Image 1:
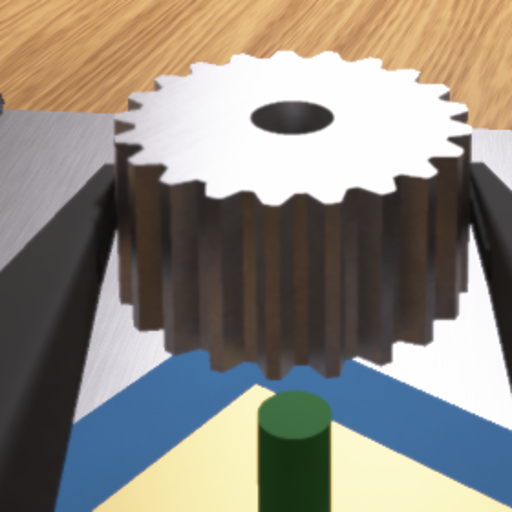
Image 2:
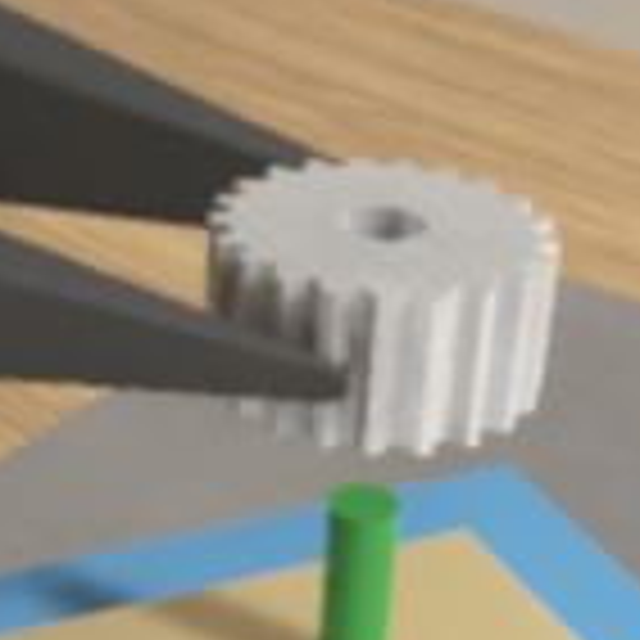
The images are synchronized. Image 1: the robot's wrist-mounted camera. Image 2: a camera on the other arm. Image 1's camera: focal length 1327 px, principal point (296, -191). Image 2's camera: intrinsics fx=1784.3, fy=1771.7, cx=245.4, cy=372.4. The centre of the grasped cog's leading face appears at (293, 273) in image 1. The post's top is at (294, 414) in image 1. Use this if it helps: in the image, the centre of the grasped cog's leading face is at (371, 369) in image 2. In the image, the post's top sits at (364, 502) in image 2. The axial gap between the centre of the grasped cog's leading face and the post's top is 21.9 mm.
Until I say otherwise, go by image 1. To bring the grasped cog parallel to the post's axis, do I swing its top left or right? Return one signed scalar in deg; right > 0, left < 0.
0.0
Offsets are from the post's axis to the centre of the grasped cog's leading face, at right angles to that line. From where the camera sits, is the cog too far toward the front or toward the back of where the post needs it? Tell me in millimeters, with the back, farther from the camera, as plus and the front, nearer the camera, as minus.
-0.8 mm
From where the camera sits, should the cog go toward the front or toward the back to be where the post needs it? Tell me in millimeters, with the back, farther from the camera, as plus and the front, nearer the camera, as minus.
+0.8 mm
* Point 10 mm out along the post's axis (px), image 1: (294, 349)
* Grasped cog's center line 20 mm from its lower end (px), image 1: (292, 135)
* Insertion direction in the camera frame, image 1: [0.00, 0.98, 0.20]
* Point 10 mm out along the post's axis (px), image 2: (370, 443)
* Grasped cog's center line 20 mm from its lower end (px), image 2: (382, 240)
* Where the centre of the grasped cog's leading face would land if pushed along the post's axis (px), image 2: (359, 500)
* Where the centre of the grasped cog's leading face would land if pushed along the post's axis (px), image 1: (294, 418)
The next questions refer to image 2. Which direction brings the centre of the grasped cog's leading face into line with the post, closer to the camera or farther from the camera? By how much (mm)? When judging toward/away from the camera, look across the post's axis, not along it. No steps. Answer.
Closer, 0.4 mm
